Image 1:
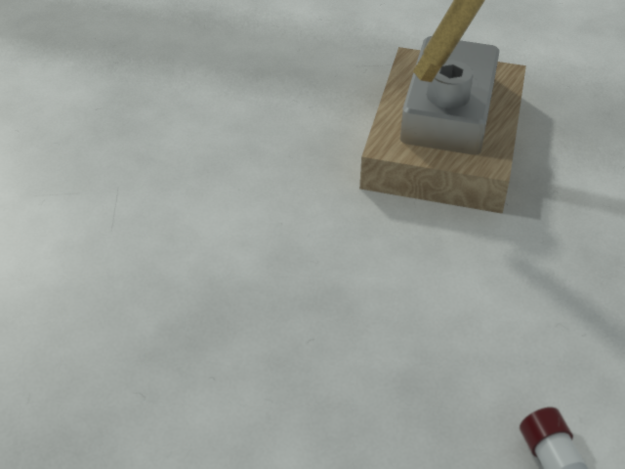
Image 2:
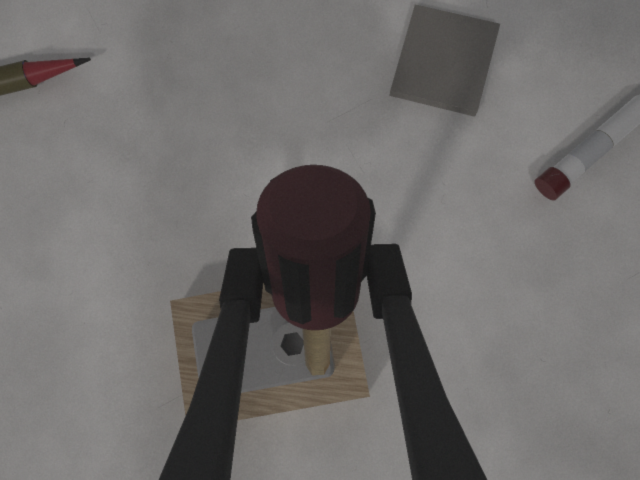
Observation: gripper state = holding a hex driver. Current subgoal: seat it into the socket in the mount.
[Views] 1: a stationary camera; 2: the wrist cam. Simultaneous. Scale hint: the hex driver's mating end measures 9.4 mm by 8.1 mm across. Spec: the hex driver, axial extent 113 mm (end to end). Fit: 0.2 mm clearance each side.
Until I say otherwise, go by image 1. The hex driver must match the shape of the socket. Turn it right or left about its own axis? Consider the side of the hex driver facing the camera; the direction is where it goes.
right

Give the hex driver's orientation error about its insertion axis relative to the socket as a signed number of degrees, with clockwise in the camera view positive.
8°

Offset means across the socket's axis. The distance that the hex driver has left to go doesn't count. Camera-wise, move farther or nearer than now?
Farther

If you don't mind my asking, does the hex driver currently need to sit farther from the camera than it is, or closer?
farther

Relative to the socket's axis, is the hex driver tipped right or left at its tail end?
right

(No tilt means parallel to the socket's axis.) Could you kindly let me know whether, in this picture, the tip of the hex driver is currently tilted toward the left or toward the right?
The tip is tilted toward the left.

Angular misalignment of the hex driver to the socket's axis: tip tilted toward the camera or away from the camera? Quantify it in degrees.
away, 9°
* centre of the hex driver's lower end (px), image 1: (423, 74)
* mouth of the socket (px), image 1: (451, 71)
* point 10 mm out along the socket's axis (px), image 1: (454, 49)
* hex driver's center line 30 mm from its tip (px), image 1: (458, 17)
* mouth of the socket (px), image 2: (292, 343)
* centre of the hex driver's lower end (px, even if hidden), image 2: (317, 365)
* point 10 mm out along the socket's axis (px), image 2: (289, 344)
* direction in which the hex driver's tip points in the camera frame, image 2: [0.01, 0.51, 0.86]
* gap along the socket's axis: 2.5 mm
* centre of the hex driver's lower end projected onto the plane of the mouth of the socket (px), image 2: (318, 364)
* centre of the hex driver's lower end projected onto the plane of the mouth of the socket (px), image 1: (422, 79)

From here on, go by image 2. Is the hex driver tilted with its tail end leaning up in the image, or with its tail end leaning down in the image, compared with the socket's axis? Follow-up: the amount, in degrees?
up, 21°

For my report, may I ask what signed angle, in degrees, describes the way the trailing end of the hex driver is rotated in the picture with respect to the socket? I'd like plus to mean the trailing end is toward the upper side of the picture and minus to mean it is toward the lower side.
+21°
